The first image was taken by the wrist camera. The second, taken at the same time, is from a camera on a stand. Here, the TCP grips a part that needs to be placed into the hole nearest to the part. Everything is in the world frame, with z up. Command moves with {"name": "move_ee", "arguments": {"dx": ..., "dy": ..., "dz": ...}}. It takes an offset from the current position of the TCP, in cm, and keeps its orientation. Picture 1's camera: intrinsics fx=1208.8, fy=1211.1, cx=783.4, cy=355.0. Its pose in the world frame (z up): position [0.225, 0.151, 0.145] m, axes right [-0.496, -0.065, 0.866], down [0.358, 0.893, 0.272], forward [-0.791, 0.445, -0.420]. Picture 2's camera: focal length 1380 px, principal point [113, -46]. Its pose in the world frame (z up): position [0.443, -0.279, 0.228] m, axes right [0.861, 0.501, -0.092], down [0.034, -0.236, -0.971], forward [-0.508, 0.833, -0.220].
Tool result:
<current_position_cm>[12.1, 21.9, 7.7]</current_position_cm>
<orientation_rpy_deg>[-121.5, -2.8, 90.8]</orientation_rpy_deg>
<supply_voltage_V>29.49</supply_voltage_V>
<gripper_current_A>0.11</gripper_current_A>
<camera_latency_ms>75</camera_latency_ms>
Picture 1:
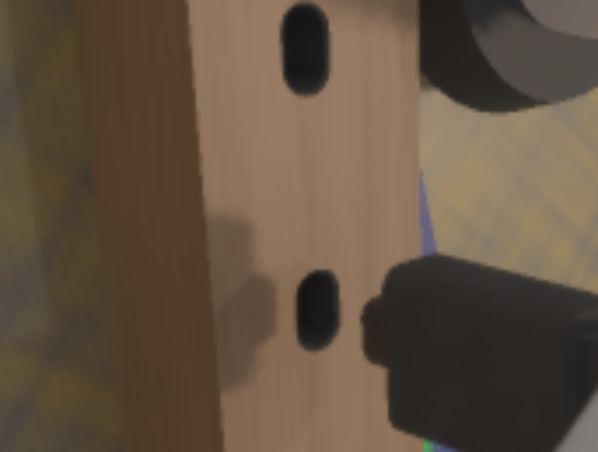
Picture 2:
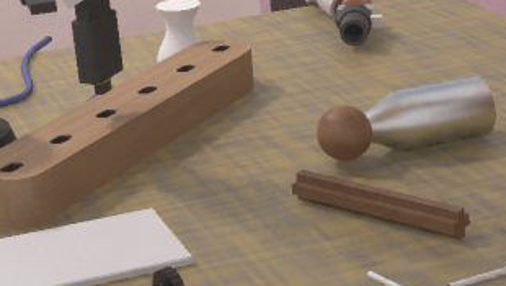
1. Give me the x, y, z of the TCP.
[12.1, 21.9, 7.7]

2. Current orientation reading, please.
[-121.5, -2.8, 90.8]

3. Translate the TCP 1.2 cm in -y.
{"name": "move_ee", "arguments": {"dx": 0.0, "dy": -1.2, "dz": 0.0}}
